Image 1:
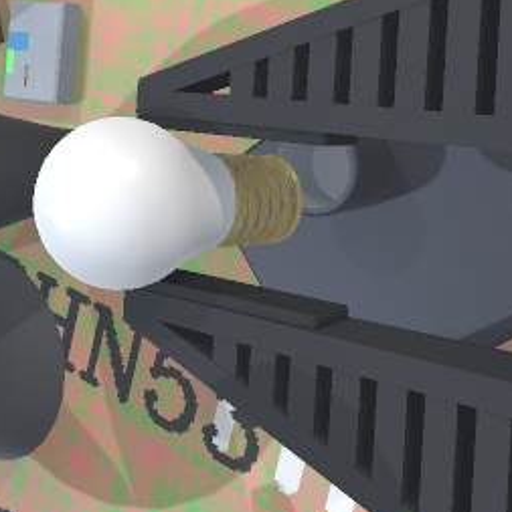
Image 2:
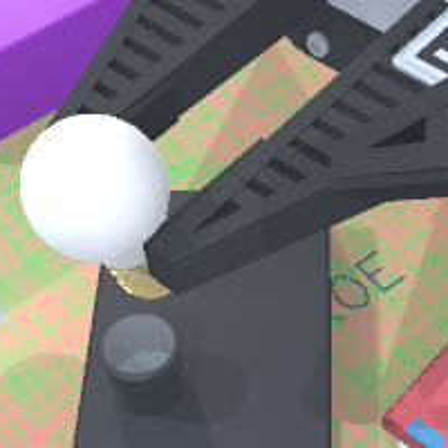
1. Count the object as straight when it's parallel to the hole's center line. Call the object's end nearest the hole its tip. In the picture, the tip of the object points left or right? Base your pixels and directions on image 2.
right
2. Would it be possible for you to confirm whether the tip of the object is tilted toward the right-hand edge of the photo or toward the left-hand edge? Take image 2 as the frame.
It is tilted toward the right-hand edge.
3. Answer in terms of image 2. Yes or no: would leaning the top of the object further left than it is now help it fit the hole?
no
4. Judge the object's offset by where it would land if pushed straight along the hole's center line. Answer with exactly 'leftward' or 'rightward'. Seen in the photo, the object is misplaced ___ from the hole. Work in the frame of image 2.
rightward
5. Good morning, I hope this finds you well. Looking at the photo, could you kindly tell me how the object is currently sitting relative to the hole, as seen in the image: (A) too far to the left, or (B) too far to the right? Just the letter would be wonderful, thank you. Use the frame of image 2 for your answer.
B
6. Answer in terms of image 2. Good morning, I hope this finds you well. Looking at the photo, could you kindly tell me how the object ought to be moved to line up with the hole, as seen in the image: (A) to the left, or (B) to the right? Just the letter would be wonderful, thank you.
A
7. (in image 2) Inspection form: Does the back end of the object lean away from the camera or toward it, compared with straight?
The back end leans 8.4° toward the camera.
